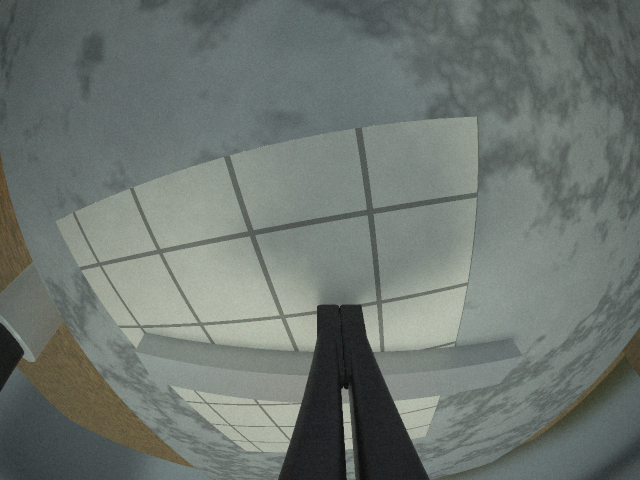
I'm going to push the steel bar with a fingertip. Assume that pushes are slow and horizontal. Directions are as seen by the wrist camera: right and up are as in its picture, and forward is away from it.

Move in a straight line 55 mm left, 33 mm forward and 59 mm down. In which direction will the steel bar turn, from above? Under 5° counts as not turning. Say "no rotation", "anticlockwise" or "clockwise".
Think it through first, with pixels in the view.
The push goes from (338, 313) to (249, 383).
In the view, it goes mostly left.
The center of mass is at (338, 379).
The push's line passes above the center of mass.
Pushing left, above the center of mass, turns it counterclockwise.
Answer: anticlockwise

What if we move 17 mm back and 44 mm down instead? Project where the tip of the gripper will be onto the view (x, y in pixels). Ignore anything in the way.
(339, 411)

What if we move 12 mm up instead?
(339, 287)
